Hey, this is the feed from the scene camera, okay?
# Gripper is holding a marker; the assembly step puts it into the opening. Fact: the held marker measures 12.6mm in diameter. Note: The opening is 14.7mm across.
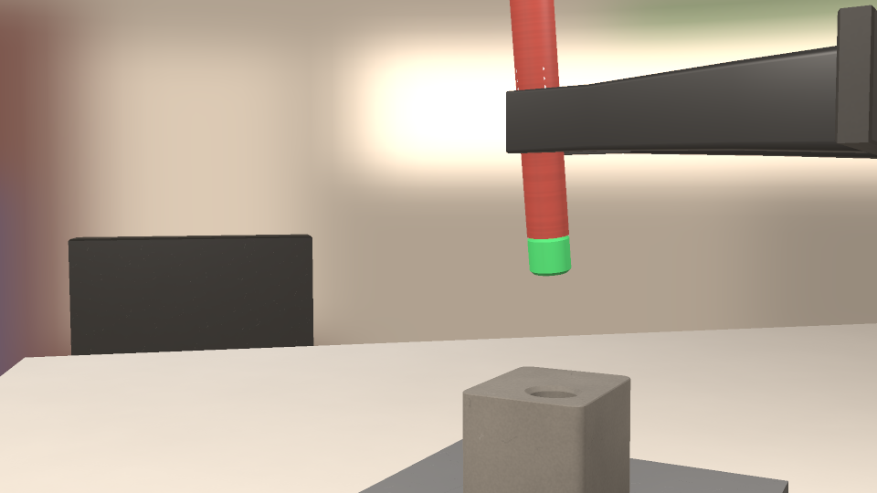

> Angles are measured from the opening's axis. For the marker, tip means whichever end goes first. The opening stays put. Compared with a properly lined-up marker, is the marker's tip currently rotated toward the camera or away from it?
The tip is rotated 7.8° away from the camera.
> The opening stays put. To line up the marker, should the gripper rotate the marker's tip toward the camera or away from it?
Rotate the tip 7.8° toward the camera.
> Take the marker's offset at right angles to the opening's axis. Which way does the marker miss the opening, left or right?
left
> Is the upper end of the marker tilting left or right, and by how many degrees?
Left, 4.1 degrees
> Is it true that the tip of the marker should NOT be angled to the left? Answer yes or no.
no
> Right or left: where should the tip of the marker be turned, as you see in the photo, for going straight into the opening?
left
